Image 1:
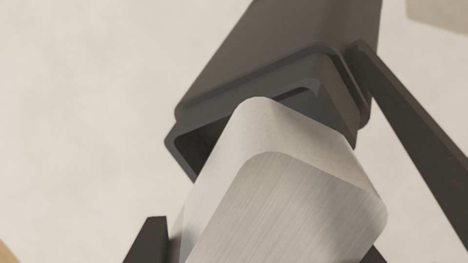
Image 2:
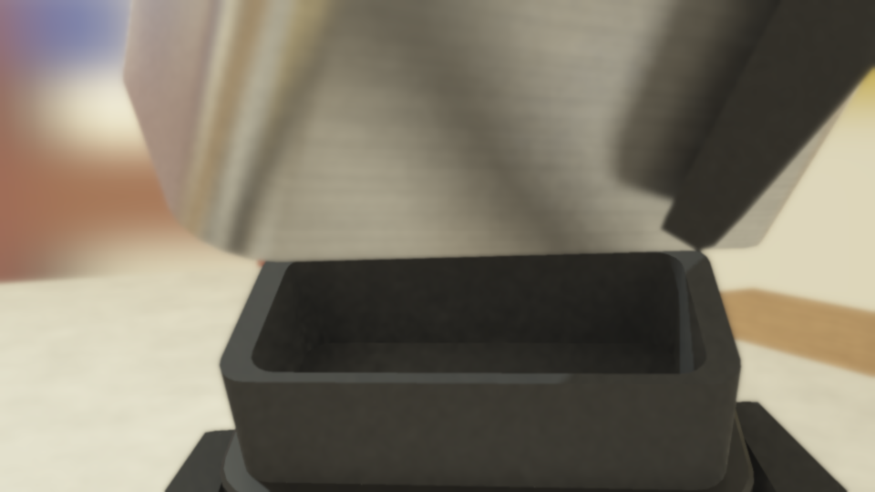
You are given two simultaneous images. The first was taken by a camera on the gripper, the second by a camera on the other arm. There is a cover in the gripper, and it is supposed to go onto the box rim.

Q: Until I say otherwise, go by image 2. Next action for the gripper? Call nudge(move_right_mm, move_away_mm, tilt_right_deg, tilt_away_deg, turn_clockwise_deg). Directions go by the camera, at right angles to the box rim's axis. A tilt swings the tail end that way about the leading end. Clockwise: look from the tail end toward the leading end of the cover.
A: nudge(-0.1, 6.2, -22, 1, 31)

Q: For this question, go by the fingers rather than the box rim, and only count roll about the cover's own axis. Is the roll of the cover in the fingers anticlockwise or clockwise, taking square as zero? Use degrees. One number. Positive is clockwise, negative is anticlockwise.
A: 29
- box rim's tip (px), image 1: (253, 144)
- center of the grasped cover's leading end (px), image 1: (245, 211)
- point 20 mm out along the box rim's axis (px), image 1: (234, 188)
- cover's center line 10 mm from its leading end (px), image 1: (247, 234)
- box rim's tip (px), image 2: (476, 307)
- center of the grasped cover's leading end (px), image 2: (469, 156)
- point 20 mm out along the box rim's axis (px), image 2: (467, 153)
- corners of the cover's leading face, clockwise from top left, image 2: (110, 50), (617, 97), (787, 249), (188, 266)
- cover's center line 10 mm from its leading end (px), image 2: (504, 62)
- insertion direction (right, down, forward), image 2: [0.07, 0.84, 0.53]
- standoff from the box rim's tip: 22.8 mm
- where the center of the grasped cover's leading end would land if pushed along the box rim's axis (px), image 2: (479, 341)
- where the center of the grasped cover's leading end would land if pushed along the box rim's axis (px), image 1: (265, 159)

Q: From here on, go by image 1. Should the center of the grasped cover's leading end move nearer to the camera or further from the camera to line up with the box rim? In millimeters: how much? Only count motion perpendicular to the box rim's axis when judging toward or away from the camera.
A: nearer, 3.6 mm

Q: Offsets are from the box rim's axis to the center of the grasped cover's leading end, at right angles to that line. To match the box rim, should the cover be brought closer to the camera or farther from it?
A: Closer
